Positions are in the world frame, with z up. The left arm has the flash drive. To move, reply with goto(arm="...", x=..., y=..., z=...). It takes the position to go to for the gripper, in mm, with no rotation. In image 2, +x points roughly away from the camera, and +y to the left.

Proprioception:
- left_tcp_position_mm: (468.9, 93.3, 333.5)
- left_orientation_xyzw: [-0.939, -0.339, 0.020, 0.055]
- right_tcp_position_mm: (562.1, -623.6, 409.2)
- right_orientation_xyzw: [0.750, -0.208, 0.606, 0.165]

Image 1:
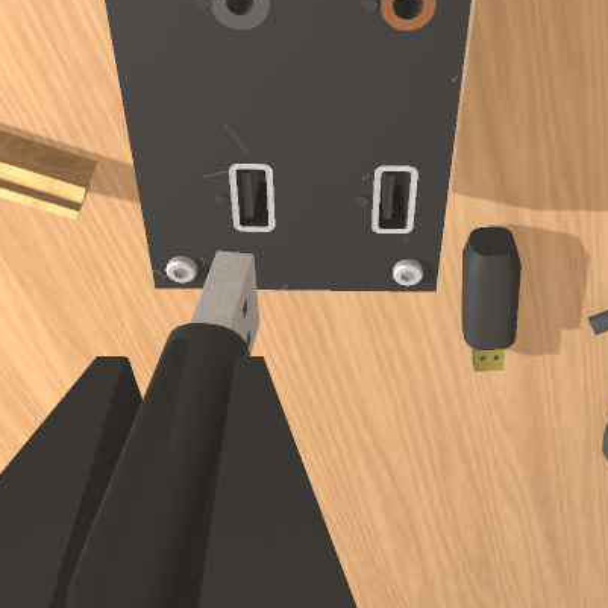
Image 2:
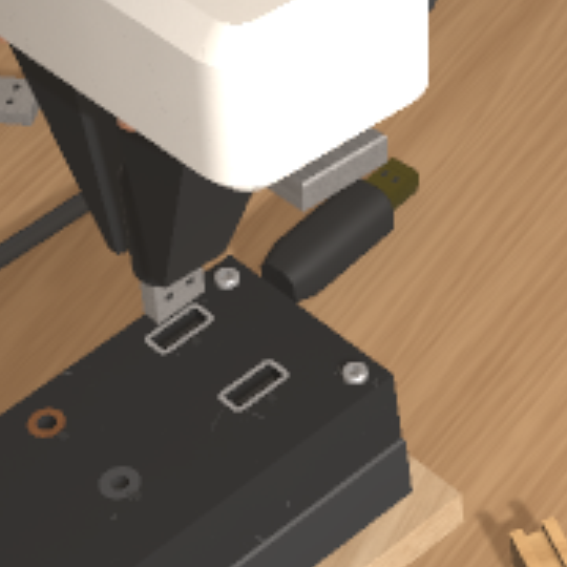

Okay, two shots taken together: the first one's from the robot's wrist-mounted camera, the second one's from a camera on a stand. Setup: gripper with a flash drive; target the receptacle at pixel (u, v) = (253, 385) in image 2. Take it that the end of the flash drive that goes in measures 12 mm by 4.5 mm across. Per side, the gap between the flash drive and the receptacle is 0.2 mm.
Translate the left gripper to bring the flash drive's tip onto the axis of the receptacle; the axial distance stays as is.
goto(arm="left", x=475.1, y=82.0, z=333.5)

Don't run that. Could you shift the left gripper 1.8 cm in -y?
goto(arm="left", x=468.9, y=75.3, z=333.5)
